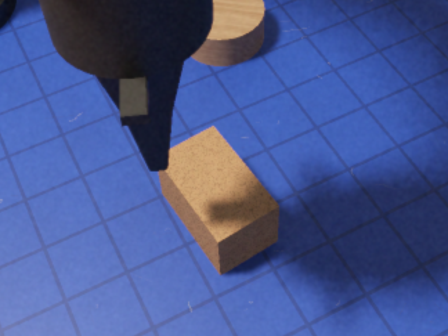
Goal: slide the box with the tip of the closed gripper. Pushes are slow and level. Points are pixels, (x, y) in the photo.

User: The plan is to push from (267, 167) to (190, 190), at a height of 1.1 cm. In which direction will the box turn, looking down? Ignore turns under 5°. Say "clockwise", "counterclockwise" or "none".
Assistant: counterclockwise
